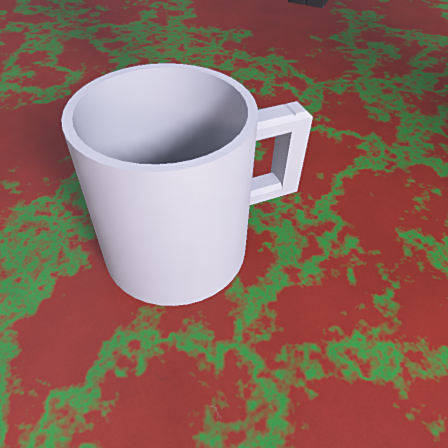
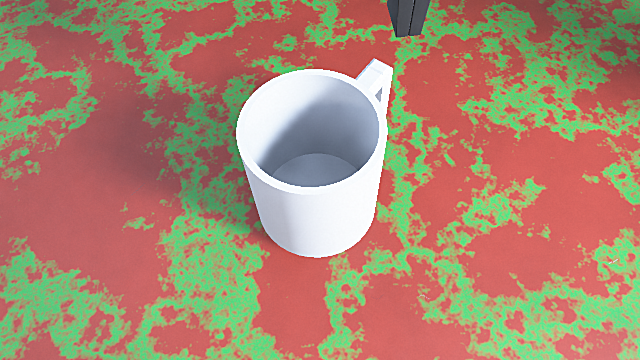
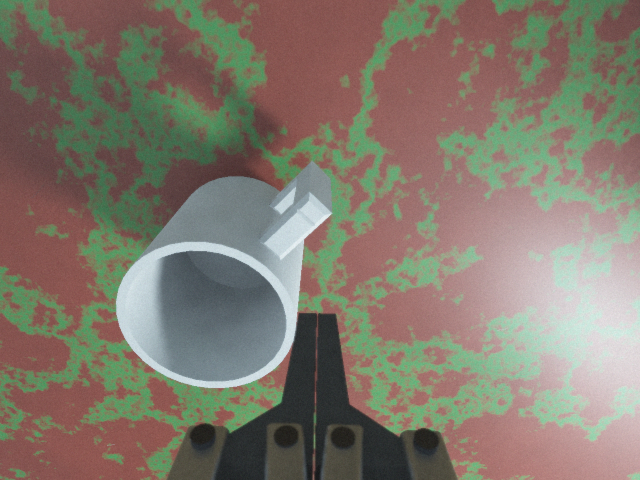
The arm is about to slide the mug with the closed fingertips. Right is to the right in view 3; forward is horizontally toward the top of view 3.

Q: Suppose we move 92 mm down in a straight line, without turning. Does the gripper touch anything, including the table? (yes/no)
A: yes
